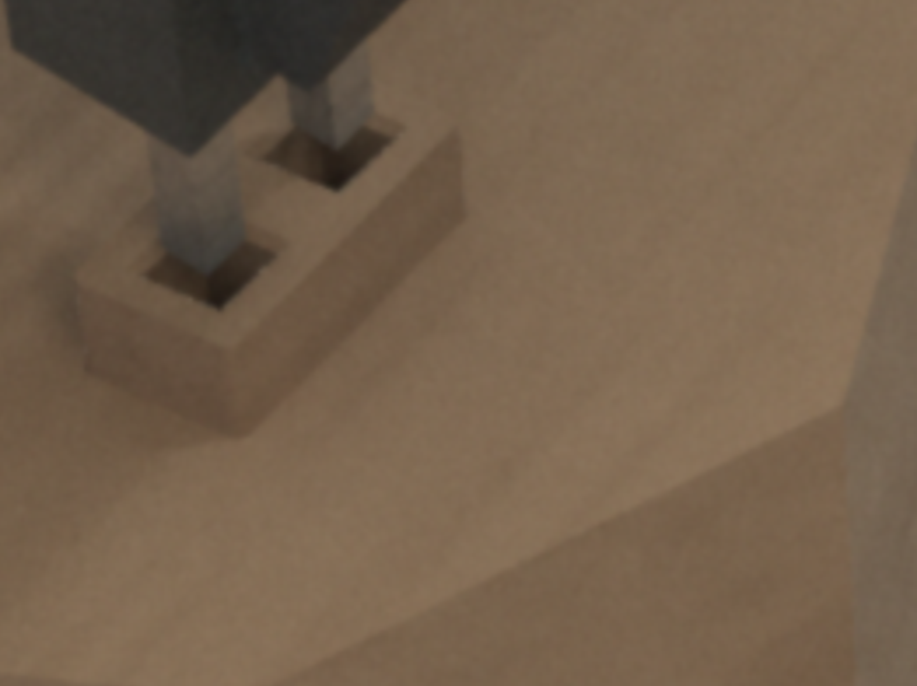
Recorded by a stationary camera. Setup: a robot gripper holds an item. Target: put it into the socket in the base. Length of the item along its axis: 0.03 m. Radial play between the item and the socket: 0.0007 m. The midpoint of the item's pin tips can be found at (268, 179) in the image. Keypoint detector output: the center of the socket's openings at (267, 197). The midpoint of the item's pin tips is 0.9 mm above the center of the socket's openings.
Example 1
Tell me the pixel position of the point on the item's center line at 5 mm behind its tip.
(259, 99)
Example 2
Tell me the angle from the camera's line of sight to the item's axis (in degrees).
39
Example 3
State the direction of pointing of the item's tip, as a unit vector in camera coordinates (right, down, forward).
[0.01, 0.54, 0.84]
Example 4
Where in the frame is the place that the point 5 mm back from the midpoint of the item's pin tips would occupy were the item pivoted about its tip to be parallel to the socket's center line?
(257, 84)
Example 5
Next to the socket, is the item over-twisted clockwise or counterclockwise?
clockwise
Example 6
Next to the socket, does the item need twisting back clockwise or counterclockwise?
counterclockwise
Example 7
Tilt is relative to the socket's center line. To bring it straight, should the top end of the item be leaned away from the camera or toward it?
Lean it 9 degrees away from the camera.
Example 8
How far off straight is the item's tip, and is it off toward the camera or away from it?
9°, away from the camera
